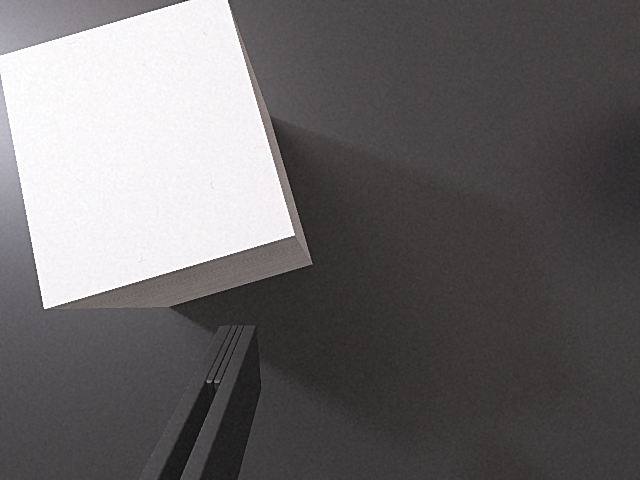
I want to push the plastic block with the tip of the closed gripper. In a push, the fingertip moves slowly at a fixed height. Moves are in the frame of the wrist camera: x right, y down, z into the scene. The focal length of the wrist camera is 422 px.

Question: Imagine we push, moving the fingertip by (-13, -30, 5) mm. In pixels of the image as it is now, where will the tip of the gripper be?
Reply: (193, 235)

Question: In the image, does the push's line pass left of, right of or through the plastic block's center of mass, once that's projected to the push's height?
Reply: Through it

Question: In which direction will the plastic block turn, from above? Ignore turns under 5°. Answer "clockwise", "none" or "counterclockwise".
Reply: none

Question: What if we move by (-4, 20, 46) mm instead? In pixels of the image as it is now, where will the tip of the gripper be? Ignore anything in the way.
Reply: (255, 376)
